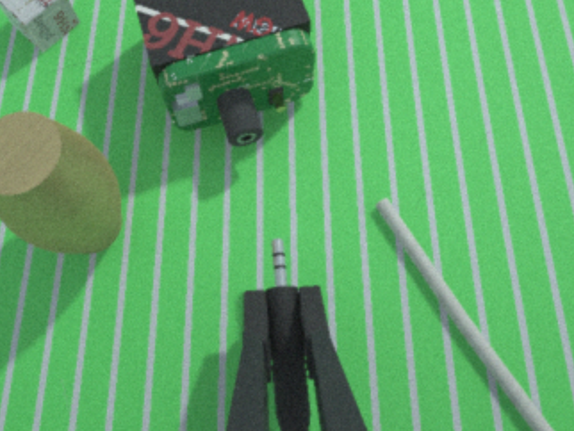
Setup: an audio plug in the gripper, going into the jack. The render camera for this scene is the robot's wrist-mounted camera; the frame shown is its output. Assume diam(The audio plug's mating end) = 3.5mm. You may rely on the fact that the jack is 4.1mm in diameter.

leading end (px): [277, 239]
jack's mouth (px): [246, 138]
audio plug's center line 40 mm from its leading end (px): [291, 391]
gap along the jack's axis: 0.0339 m
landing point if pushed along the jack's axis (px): [244, 136]
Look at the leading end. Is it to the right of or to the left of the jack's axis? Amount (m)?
left, 0.0006 m
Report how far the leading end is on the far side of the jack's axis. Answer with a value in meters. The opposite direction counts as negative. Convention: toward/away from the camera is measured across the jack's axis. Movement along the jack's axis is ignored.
-0.0014
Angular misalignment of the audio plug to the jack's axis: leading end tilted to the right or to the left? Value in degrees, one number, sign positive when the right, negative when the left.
12
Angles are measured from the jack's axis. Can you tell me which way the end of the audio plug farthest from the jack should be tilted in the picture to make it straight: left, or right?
Right
